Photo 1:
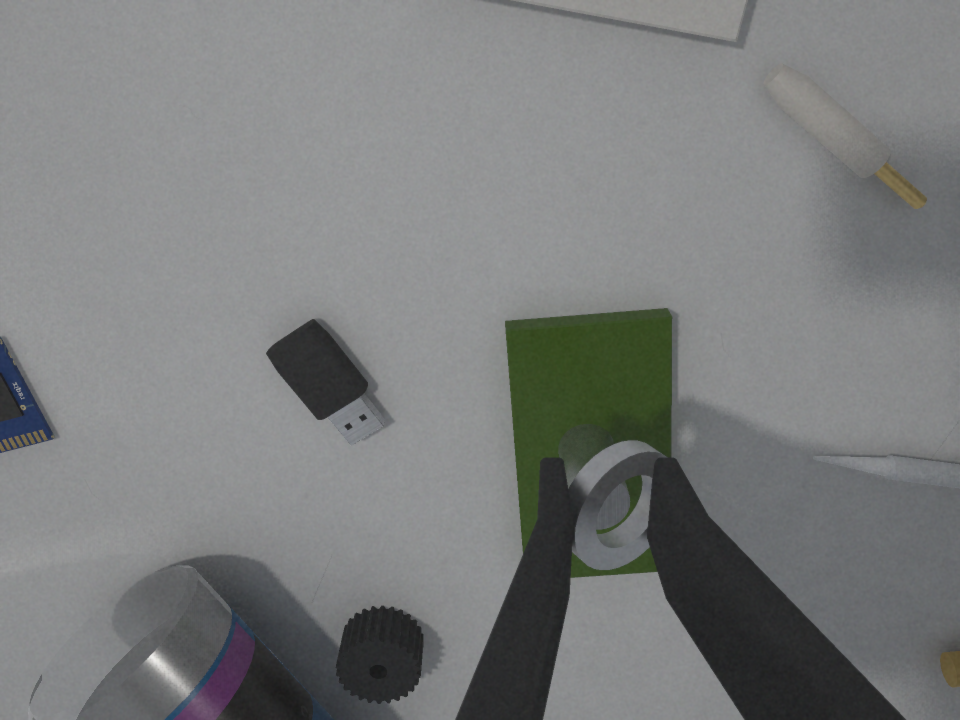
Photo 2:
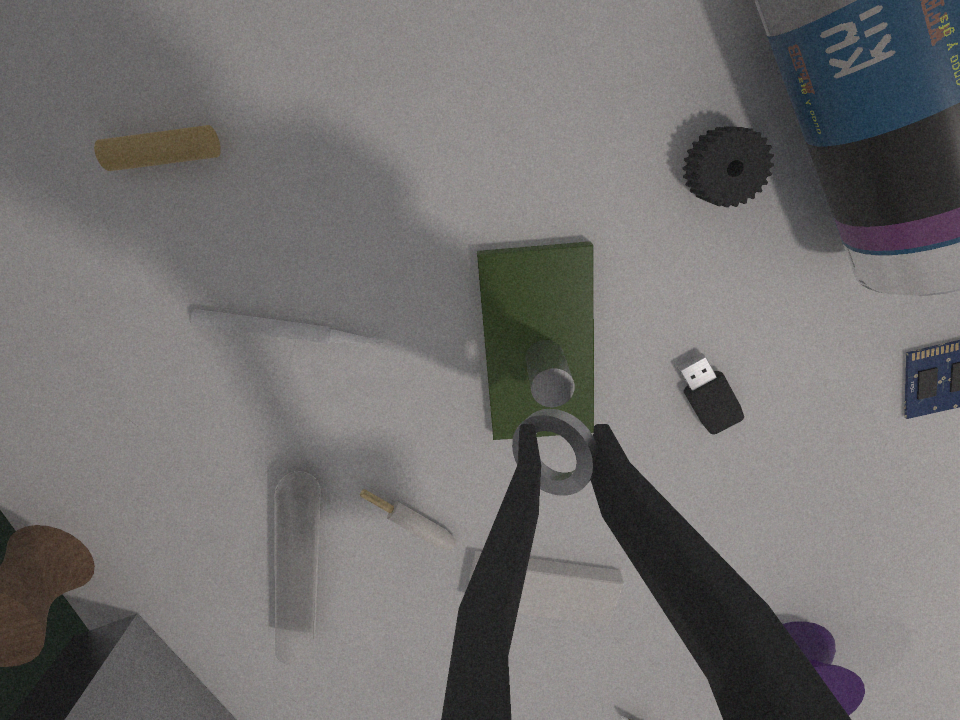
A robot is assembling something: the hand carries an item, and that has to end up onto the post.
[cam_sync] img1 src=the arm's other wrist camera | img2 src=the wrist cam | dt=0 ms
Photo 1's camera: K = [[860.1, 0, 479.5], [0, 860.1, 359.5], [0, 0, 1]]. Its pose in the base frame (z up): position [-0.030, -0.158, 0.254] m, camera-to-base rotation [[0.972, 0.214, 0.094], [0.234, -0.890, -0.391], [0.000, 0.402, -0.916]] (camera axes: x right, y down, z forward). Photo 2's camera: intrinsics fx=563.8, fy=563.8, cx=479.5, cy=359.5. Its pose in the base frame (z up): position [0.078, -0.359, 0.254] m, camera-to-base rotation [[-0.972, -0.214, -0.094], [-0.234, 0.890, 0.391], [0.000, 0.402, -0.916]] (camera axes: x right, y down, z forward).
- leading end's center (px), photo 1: (611, 498)
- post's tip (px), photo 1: (598, 503)
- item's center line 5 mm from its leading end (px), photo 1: (625, 509)
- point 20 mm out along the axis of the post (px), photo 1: (609, 549)
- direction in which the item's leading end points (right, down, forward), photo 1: [-0.53, -0.37, 0.76]
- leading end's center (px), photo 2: (558, 448)
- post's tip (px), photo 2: (552, 388)
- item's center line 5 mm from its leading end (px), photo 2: (552, 454)
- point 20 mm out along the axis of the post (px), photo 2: (559, 414)
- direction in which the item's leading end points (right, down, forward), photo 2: [0.53, -0.31, 0.79]
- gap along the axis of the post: 19.8 mm
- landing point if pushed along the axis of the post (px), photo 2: (551, 420)
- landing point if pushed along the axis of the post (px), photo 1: (600, 456)
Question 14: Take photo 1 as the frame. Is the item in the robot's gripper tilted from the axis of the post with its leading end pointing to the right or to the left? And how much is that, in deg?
left, 30°
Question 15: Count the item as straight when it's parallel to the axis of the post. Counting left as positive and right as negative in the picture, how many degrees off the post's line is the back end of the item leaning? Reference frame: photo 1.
-30°
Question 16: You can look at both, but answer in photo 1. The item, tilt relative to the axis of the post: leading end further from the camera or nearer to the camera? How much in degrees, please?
nearer, 11°
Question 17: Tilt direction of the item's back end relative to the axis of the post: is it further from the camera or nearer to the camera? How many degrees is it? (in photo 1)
further, 11°
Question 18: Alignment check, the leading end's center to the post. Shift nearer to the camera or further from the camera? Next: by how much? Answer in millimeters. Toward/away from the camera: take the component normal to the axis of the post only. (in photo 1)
further, 13.8 mm
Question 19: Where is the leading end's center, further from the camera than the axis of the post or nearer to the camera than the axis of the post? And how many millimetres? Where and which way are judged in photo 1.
nearer, 13.8 mm
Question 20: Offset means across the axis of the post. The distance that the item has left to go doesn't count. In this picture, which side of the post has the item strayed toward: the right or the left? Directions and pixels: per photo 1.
It has strayed toward the right.
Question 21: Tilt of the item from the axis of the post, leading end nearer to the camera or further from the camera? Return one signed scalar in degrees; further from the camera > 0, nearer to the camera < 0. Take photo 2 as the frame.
11
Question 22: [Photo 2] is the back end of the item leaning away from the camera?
no
